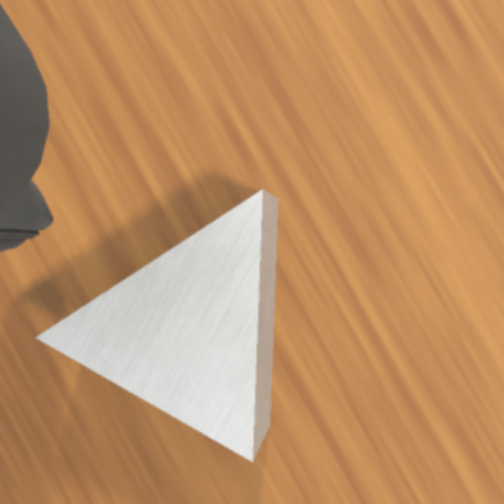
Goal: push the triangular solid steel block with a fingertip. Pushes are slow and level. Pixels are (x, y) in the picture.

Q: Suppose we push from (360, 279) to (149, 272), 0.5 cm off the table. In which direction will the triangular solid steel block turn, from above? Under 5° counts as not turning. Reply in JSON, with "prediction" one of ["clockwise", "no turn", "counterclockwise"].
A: {"prediction": "counterclockwise"}
